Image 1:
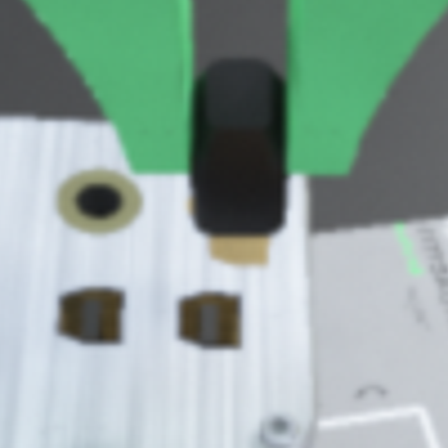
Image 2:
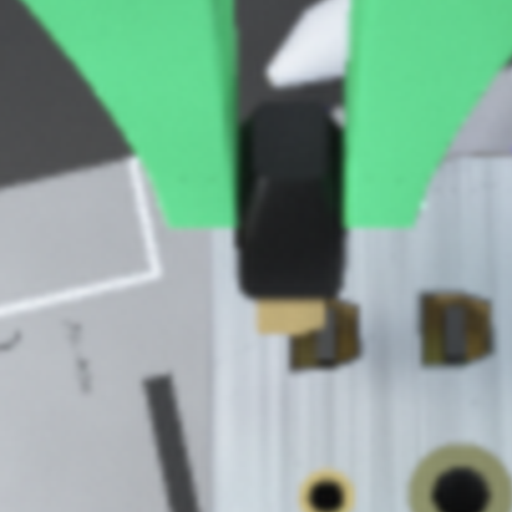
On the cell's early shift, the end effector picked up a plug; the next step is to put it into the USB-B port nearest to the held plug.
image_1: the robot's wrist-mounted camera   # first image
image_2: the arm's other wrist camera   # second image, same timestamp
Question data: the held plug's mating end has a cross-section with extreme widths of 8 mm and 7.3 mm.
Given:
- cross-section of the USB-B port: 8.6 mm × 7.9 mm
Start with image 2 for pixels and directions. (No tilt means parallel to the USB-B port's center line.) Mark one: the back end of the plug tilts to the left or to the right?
right
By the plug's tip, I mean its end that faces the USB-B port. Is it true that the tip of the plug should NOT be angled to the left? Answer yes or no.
yes
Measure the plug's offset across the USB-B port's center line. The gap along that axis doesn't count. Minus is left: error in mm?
-3.2 mm
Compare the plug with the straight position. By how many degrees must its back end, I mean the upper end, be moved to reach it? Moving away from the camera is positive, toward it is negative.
-10°
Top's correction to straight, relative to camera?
10° toward the camera.
